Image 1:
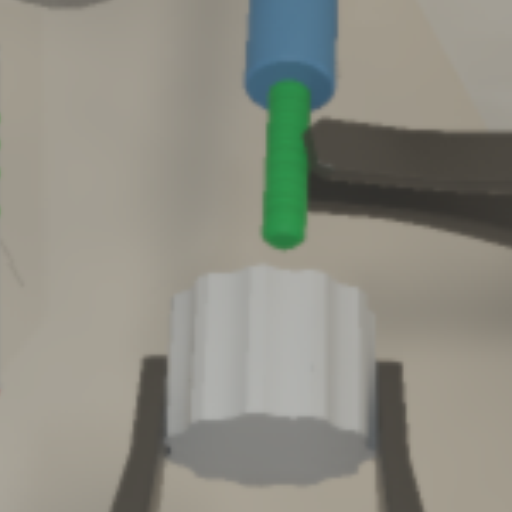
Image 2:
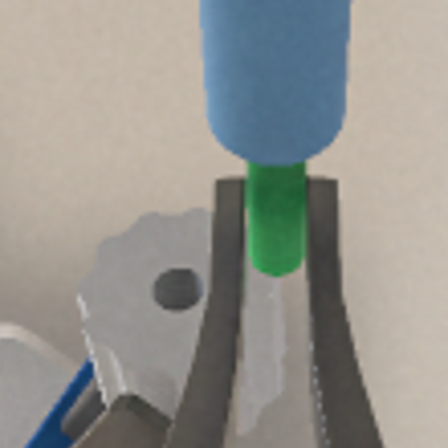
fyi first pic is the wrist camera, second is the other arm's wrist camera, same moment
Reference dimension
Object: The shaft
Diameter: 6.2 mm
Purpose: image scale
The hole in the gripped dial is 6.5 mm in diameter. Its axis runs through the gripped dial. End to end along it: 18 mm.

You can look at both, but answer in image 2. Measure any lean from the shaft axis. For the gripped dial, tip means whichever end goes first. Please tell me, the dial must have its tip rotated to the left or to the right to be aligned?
To the right.
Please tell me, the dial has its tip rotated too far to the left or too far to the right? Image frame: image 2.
Too far to the left.
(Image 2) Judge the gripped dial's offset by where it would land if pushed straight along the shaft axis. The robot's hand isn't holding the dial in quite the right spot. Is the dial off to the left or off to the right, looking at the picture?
It's off to the left.
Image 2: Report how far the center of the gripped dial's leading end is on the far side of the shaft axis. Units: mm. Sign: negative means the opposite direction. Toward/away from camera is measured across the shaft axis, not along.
+9
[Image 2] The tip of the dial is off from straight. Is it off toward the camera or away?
away
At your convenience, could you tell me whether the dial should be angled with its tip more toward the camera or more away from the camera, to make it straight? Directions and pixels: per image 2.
Toward
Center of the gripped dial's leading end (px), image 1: [272, 313]
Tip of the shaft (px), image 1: [283, 241]
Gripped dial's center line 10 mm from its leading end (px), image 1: [270, 388]
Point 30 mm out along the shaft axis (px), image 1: [275, 437]
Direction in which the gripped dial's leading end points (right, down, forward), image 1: [0.01, -0.93, 0.38]
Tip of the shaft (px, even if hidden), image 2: [277, 257]
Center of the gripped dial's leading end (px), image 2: [178, 289]
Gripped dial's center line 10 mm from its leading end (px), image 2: [186, 332]
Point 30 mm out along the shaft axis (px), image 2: [278, 383]
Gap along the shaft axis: 20 mm
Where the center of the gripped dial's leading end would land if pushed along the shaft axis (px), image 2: [168, 199]
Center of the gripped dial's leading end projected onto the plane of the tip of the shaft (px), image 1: [278, 180]
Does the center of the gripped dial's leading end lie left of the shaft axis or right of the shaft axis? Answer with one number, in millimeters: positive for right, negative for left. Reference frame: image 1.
-1
